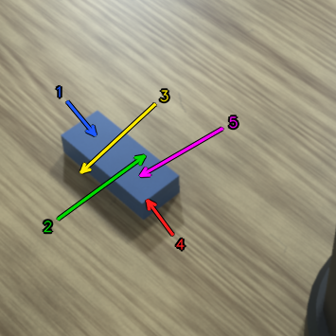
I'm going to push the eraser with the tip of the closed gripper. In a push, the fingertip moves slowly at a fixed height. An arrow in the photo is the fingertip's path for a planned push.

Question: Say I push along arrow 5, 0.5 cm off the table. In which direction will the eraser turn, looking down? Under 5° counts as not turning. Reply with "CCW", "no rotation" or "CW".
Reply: CW
